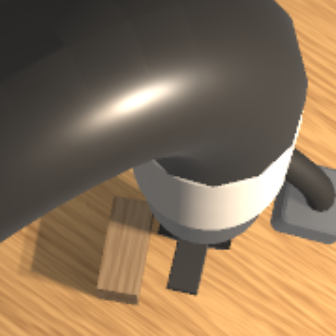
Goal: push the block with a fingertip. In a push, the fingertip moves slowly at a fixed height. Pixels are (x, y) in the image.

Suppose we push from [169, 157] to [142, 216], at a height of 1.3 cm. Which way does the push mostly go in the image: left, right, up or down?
down

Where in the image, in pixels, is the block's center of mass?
[125, 251]

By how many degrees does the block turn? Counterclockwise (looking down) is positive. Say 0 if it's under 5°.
0
